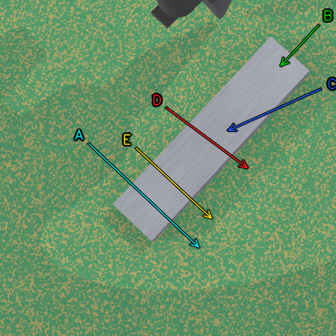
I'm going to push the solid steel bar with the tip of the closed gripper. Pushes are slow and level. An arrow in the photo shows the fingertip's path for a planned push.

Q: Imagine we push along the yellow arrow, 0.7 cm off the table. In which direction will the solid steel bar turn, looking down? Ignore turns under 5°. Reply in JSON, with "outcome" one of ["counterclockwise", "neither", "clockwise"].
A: {"outcome": "counterclockwise"}
